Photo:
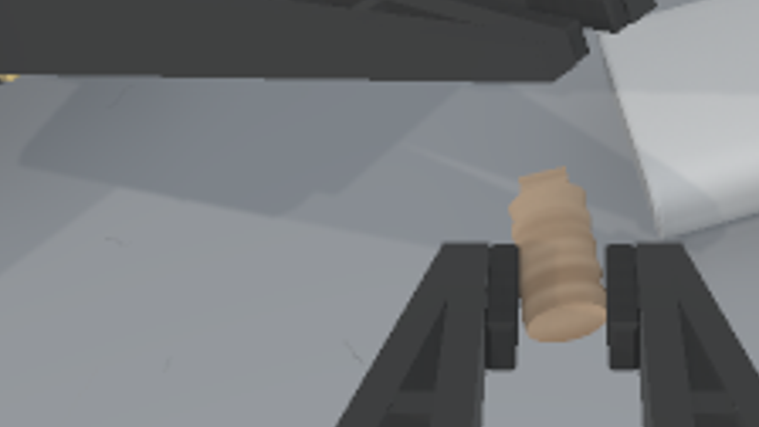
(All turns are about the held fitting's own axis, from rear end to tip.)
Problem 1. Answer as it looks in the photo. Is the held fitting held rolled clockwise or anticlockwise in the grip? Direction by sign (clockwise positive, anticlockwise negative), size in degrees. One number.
-13
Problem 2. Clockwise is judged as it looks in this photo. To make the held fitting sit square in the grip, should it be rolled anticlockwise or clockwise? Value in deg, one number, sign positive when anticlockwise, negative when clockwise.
-13
